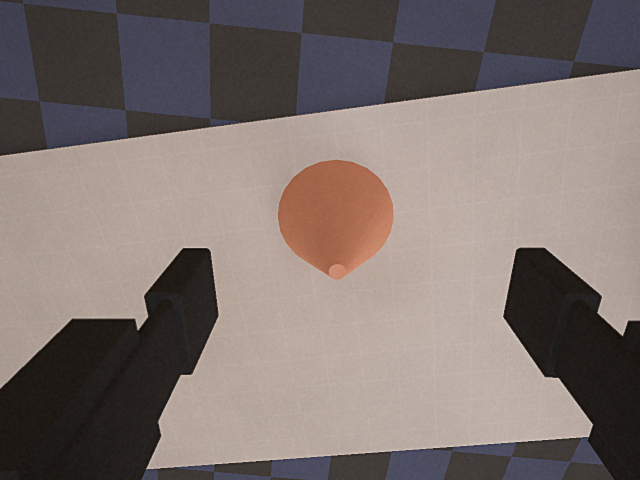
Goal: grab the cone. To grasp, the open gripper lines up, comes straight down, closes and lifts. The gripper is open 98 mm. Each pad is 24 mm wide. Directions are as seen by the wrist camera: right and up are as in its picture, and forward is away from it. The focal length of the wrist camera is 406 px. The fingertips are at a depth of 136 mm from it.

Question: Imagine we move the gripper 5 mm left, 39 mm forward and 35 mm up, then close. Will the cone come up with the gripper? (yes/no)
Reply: no

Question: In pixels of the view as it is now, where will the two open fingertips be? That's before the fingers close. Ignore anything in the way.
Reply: [226, 194] and [454, 193]

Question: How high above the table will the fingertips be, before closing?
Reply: 42 mm

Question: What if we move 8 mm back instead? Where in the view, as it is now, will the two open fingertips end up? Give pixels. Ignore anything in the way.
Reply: [208, 286] and [519, 286]

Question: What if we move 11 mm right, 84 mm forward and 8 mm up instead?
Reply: [275, 252] and [456, 252]
